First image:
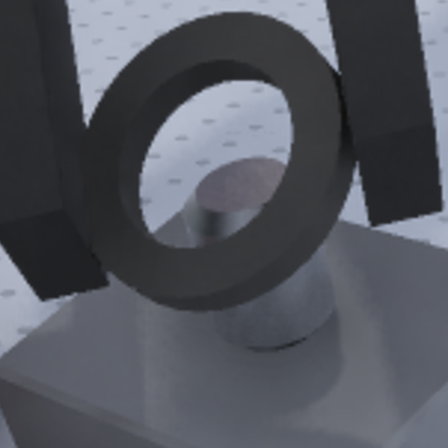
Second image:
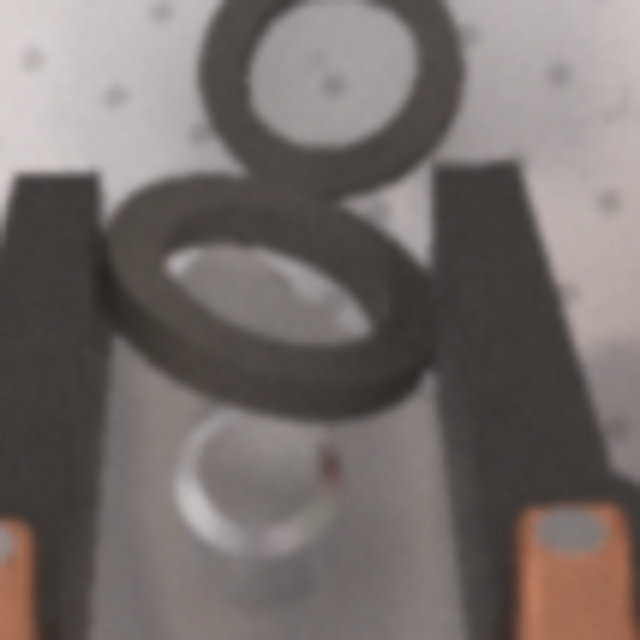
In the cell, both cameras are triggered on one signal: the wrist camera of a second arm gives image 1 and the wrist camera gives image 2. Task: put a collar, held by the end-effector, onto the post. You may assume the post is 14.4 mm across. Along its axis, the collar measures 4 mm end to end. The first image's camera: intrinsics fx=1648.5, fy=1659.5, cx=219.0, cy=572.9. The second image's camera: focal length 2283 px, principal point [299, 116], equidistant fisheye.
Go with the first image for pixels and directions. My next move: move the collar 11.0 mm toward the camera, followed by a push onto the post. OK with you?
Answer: Not yet. That move goes the wrong way. Swing the collar's tail end 20 deg right and 29 deg away from the camera, pivoting on its leading end. Move the collar 11.0 mm away from the camera. Then guide it straight on.
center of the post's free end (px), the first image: [242, 184]
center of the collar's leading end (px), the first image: [223, 171]
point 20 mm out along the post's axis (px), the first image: [198, 12]
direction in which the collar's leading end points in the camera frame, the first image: [0.46, 0.19, 0.87]
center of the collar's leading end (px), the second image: [263, 313]
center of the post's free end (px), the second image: [259, 471]
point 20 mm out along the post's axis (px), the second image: [255, 380]
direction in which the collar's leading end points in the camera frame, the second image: [-0.28, 0.83, 0.47]
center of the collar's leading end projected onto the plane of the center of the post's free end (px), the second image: [264, 353]
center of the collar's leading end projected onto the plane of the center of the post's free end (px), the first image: [241, 241]
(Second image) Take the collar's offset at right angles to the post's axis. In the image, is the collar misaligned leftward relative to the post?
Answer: No
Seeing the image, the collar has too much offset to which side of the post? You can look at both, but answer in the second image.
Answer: The right
